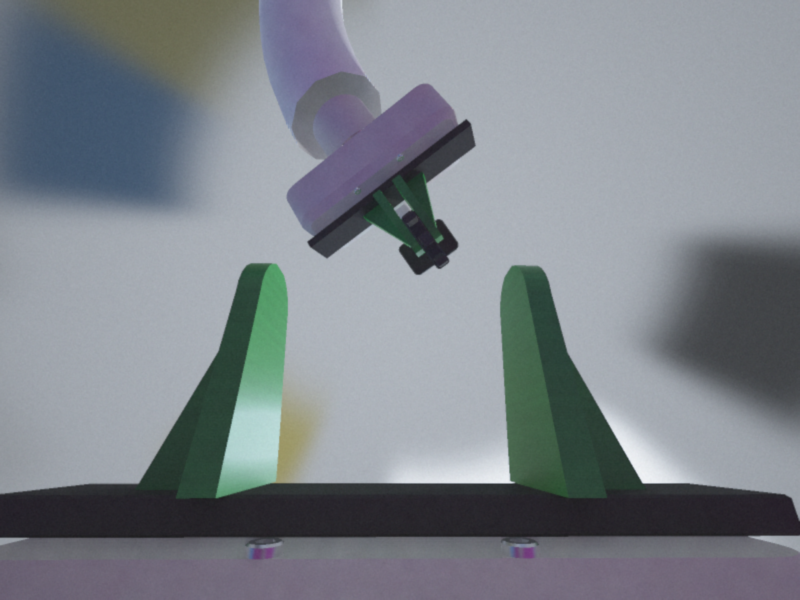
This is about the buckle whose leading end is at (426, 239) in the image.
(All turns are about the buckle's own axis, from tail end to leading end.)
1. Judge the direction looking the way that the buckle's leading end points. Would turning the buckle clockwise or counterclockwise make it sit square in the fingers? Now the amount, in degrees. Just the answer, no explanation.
0.9° counterclockwise
